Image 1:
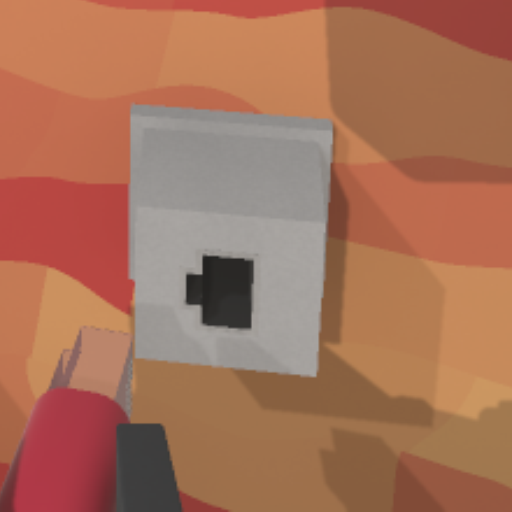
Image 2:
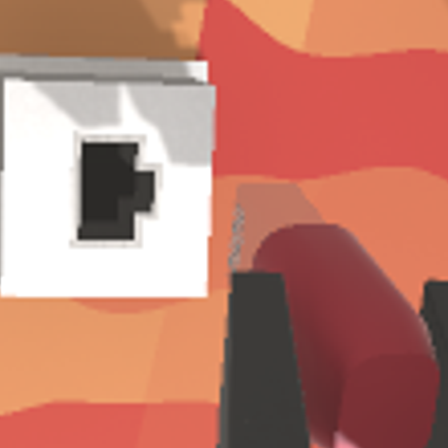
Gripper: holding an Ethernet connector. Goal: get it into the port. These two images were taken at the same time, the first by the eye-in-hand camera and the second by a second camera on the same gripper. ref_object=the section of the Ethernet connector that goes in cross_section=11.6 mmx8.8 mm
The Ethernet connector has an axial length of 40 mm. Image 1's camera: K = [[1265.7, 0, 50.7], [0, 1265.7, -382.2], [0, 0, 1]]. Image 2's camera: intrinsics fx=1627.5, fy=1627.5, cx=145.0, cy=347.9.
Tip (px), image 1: [106, 374]
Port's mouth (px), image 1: [227, 292]
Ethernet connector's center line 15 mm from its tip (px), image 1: [81, 453]
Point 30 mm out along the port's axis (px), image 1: [225, 499]
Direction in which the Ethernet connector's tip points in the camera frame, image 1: [0.23, -0.02, 0.97]
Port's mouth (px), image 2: [107, 191]
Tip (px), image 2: [259, 230]
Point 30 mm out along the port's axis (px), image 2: [145, 230]
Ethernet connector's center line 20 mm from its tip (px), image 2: [316, 310]
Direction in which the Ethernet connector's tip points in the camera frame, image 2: [-0.23, -0.47, 0.85]
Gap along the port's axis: 17 mm
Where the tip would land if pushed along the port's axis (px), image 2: [229, 208]
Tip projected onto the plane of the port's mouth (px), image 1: [117, 271]
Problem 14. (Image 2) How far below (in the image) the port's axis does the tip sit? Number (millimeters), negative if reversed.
+2
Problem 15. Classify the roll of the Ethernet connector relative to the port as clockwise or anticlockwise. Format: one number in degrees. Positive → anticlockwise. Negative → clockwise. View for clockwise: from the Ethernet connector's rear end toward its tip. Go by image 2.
0
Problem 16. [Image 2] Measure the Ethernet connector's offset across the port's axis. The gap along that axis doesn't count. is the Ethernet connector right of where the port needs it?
yes
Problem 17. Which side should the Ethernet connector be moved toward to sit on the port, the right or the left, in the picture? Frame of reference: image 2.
left
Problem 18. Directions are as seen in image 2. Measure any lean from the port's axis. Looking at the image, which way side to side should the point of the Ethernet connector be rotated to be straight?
Right
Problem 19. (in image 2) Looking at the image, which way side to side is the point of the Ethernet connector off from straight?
Left
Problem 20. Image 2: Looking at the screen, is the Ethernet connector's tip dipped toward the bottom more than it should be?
No
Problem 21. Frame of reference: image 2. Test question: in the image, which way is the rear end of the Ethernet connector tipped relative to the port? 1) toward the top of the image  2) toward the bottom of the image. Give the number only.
2
